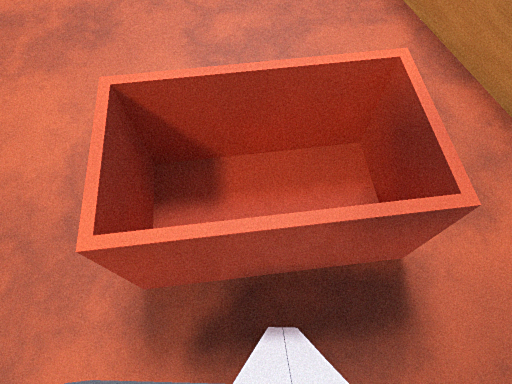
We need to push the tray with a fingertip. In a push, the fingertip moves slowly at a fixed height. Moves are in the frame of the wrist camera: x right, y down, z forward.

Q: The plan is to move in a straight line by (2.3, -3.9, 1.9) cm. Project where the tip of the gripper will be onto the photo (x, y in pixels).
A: (331, 223)

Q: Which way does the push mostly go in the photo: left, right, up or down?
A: up

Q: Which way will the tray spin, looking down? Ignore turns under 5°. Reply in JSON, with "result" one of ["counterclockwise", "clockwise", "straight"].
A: {"result": "counterclockwise"}
